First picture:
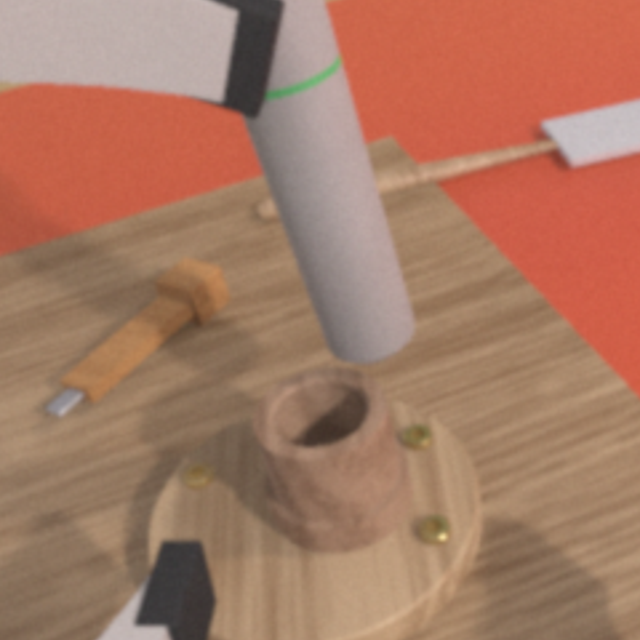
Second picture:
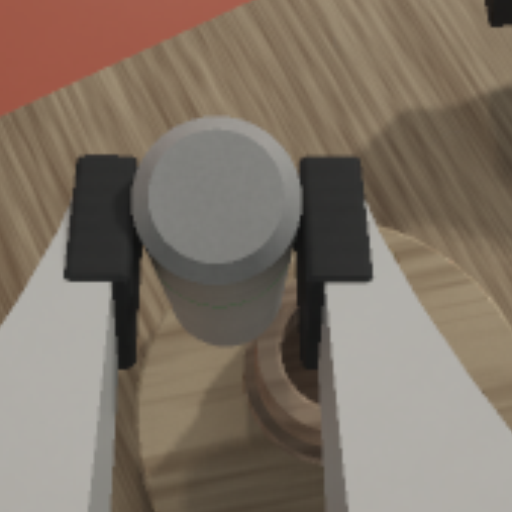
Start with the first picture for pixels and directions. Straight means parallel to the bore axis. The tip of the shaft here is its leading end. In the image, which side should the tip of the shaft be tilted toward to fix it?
Left
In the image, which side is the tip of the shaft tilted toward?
Right
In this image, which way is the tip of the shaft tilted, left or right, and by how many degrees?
Right, 6 degrees
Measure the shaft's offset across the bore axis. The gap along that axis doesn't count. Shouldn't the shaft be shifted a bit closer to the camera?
Yes
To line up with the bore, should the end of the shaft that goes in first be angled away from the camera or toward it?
away
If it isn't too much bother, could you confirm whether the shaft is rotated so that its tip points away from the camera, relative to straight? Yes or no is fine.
No
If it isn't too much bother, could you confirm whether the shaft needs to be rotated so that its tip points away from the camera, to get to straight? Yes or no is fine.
Yes
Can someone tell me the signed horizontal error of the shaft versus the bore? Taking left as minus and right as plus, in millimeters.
+13.8 mm
